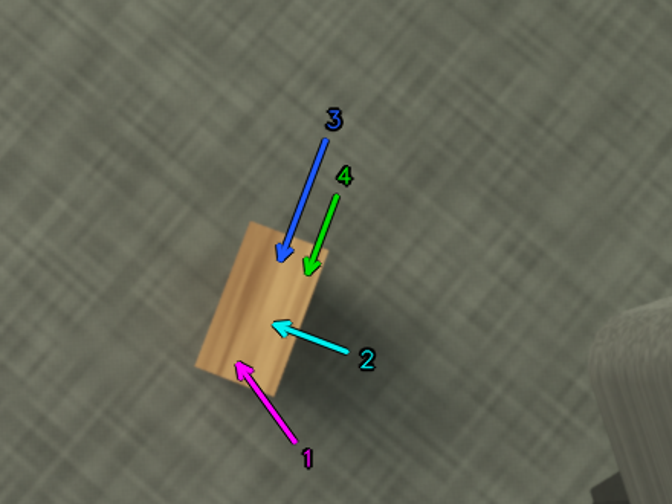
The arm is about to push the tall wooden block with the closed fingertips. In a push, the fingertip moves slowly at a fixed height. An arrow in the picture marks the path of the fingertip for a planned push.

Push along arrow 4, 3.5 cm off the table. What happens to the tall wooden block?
It slides, and turns clockwise by about 10° (seen from above).
